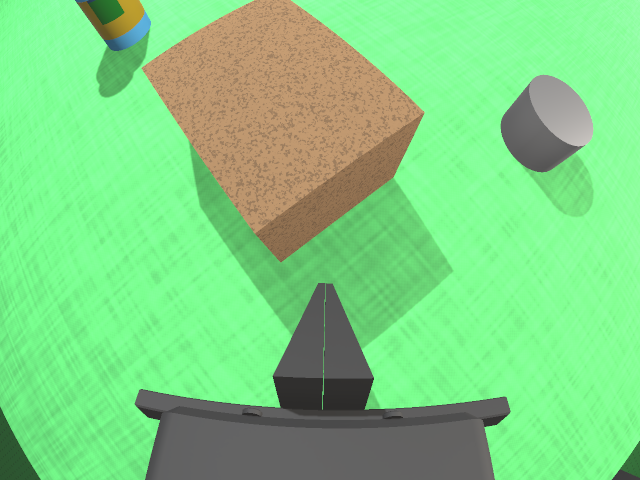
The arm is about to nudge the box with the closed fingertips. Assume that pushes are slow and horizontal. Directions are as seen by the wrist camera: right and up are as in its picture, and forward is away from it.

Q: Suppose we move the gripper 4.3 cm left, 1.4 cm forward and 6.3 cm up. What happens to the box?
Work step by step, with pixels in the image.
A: The push goes from (325, 297) to (222, 139).
In the image, it goes mostly up.
The center of mass is at (275, 120). Projected to the push's height, it's at (270, 100).
The push's line passes left of the center of mass.
Pushing up, left of the center of mass, turns it clockwise.
Answer: It slides, and turns clockwise by about 25° (seen from above).

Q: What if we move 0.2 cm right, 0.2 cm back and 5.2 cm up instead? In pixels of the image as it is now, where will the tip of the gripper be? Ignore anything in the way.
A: (330, 151)

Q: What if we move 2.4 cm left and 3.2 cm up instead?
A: (257, 208)

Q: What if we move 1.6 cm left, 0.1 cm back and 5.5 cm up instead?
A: (281, 146)

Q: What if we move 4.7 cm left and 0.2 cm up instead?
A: (199, 288)

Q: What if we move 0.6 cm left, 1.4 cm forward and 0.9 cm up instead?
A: (309, 268)

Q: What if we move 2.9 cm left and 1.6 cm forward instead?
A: (253, 289)

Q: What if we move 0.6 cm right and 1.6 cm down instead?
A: (340, 338)
